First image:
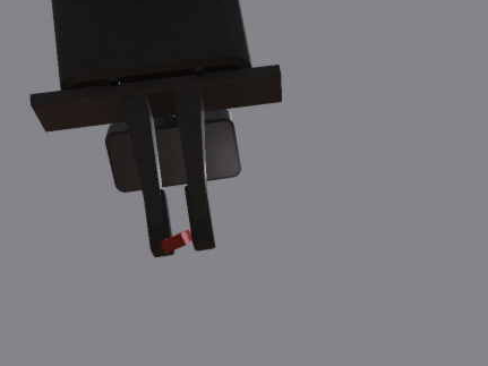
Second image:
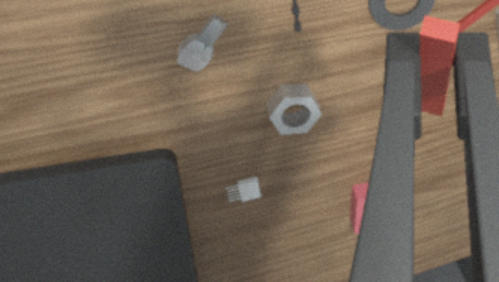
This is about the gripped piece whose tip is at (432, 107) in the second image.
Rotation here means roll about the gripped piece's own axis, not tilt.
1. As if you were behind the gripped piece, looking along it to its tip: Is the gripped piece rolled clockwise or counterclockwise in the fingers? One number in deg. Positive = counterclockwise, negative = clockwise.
-14
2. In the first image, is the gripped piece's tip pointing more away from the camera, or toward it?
toward
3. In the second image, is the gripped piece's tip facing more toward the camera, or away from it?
away
